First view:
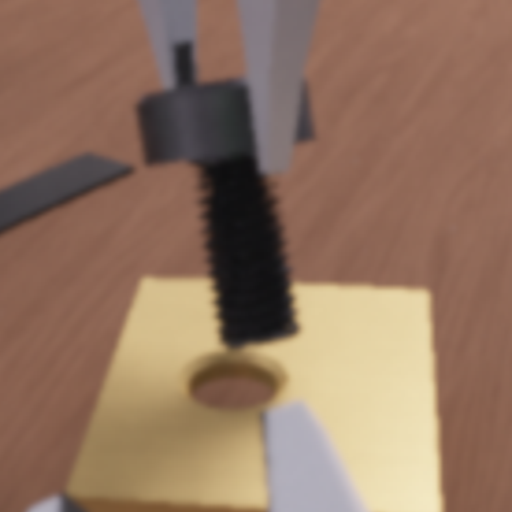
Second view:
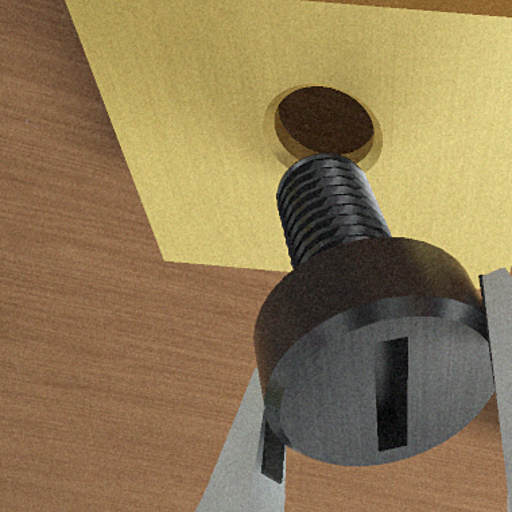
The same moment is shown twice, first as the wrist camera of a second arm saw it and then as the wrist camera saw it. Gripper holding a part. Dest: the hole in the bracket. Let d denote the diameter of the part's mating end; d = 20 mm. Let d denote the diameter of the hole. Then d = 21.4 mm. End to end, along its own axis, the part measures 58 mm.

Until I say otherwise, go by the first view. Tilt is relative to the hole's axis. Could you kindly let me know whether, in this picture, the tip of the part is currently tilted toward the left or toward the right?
The tip is tilted toward the right.
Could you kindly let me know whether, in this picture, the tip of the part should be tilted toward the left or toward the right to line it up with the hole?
The tip should be tilted toward the left.
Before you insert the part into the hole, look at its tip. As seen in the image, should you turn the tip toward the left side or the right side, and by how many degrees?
The left side, 8 degrees
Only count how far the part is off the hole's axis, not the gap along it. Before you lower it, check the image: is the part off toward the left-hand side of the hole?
No
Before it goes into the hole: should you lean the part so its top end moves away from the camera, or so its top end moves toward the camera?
toward
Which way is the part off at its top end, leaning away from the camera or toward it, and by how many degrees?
Away from the camera, 21°
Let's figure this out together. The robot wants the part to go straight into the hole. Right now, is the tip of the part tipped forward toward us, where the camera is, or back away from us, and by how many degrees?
Forward toward us, 21 degrees.
